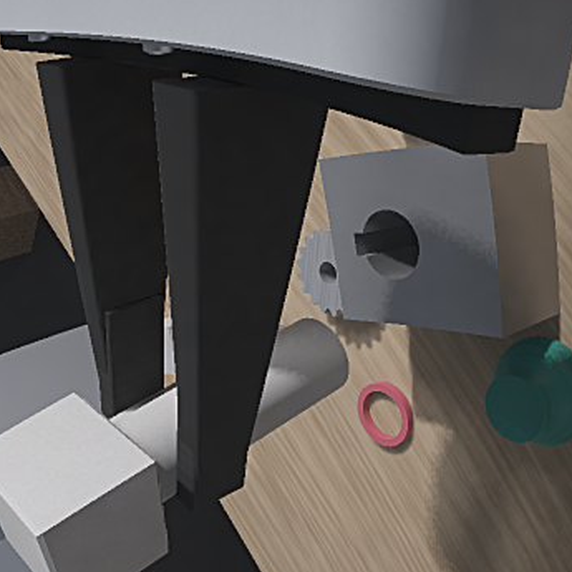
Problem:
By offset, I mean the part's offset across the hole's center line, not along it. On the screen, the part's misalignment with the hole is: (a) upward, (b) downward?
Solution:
(b) downward
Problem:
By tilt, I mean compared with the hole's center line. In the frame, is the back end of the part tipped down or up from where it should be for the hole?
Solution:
down
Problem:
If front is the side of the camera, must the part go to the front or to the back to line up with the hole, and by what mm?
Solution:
To the back, 11 mm.
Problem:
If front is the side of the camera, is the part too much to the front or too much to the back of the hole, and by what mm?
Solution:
Too much to the front, 11 mm.
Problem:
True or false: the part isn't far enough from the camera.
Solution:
True
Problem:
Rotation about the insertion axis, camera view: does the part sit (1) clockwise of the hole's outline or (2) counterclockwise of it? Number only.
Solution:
1
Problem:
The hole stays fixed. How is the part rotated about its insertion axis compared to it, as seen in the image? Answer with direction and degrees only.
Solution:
clockwise 23 degrees
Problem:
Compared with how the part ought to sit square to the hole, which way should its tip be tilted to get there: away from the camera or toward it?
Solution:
Away from the camera
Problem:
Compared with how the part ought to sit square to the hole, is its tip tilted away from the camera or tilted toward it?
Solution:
Toward it
